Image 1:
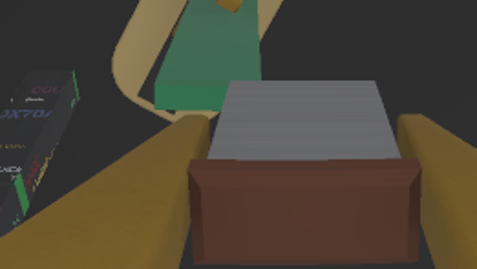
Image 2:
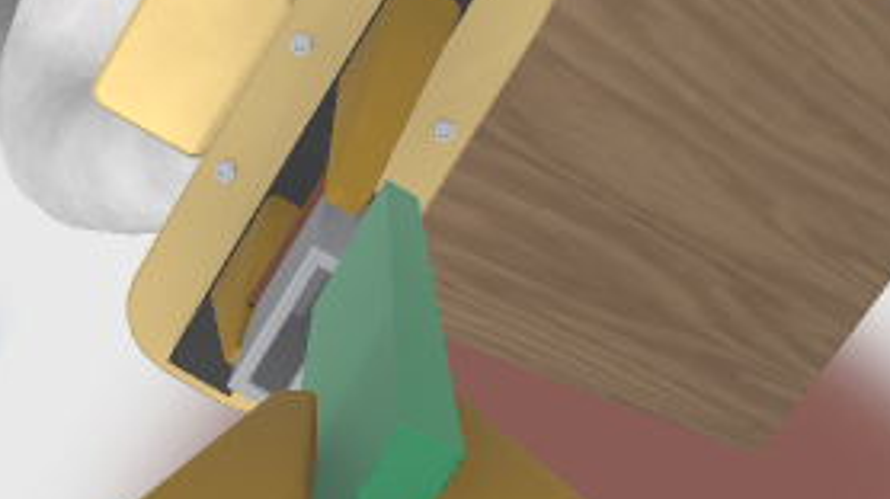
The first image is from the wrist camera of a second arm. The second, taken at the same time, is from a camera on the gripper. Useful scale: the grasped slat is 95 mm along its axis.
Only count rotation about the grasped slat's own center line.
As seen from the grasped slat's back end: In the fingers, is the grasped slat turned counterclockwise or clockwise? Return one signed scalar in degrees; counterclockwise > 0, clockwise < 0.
-27.7
